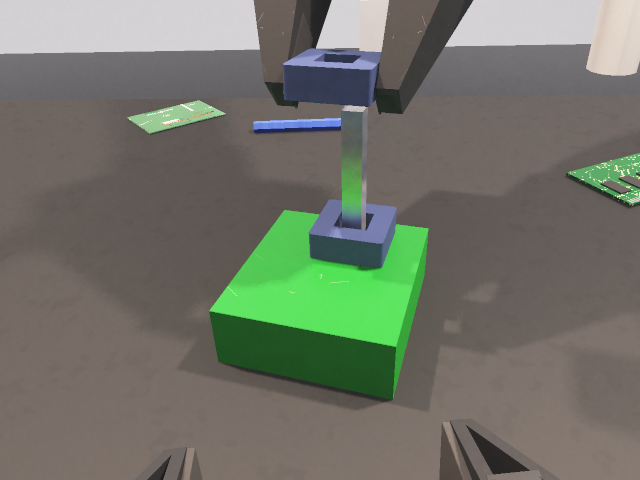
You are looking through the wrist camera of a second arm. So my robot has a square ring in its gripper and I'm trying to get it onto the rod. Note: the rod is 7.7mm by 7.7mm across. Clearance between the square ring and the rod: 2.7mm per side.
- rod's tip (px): (354, 107)
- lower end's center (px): (337, 92)
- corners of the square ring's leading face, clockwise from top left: (282, 100), (310, 80), (387, 85), (370, 107)
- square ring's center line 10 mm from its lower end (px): (337, 62)
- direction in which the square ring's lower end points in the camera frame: [0.01, 0.87, 0.49]
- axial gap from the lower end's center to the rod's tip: 6.0 mm
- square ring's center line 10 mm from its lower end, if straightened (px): (337, 62)
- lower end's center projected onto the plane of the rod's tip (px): (337, 110)
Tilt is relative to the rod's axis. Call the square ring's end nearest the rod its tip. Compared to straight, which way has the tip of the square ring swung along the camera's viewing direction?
Toward the camera
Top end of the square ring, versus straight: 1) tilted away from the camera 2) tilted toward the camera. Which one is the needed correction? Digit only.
2
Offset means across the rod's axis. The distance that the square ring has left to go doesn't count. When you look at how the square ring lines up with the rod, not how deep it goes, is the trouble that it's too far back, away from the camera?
No
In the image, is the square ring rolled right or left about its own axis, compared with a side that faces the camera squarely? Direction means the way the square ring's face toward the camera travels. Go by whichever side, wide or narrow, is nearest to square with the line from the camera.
left
